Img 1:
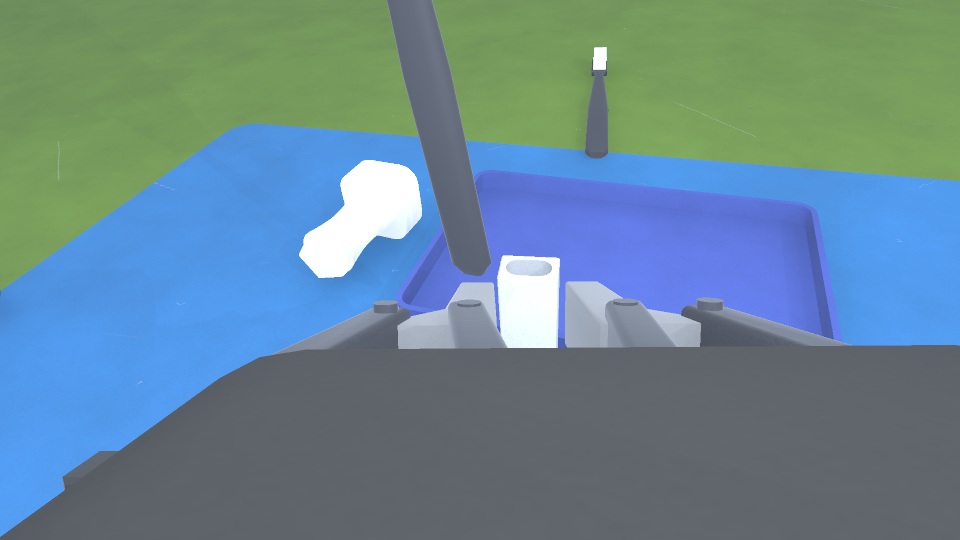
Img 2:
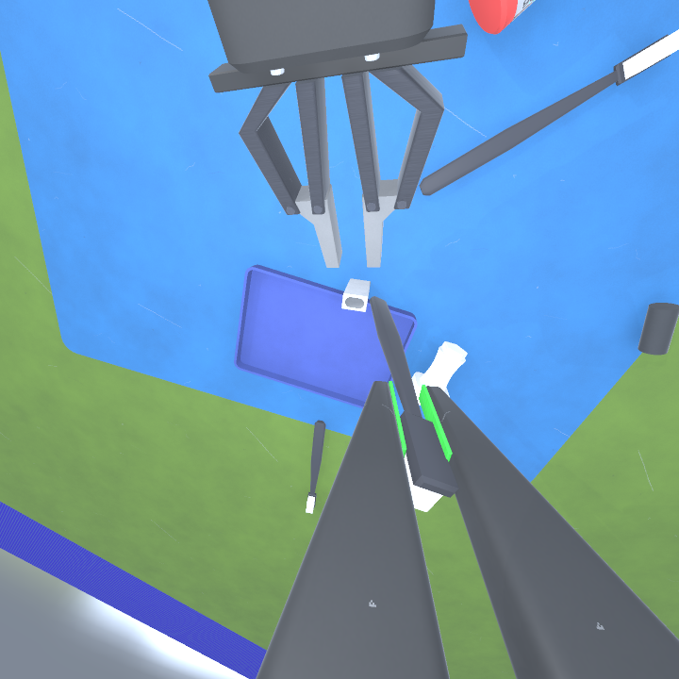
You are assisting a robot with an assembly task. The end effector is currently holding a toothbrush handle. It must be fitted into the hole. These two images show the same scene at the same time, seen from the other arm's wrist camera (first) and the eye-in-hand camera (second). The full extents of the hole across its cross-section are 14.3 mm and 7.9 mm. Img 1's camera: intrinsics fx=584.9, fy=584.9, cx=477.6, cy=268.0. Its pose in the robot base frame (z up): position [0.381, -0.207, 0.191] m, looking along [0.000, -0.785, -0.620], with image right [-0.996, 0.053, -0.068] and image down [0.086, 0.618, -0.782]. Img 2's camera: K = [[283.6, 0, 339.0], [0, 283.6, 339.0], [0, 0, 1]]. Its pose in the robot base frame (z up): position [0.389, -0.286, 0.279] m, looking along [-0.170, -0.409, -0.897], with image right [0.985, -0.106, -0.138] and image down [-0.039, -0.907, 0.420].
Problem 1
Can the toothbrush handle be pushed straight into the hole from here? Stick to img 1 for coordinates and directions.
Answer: Not yet. Swing the toothbrush handle's rear end 7° to the right, pivoting on its leading end. Twist it 18° anticlockwise, as seen from its rear end. Move the toothbrush handle 17.1 mm to the right and 1.7 mm further from the camera. Then push it straight in.
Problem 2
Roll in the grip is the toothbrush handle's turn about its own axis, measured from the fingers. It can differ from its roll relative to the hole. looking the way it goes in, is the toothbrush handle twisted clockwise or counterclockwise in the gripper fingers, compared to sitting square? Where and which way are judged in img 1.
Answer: clockwise
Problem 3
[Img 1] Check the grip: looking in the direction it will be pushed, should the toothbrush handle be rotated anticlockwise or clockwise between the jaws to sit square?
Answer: It should be rotated anticlockwise between the jaws.
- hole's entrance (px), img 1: (528, 267)
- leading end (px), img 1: (473, 271)
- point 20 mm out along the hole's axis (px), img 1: (527, 213)
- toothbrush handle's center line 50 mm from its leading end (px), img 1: (437, 119)
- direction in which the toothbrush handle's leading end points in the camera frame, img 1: [0.18, 0.78, 0.59]
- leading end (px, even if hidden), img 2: (377, 300)
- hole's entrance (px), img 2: (354, 302)
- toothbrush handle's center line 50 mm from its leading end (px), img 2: (386, 328)
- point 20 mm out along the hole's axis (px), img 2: (351, 311)
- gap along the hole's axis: 1.2 mm
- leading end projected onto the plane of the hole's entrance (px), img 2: (377, 300)
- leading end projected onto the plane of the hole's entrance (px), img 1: (474, 274)
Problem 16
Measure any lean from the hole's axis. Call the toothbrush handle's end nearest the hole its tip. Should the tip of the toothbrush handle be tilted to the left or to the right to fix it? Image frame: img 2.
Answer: The tip should be tilted to the right.
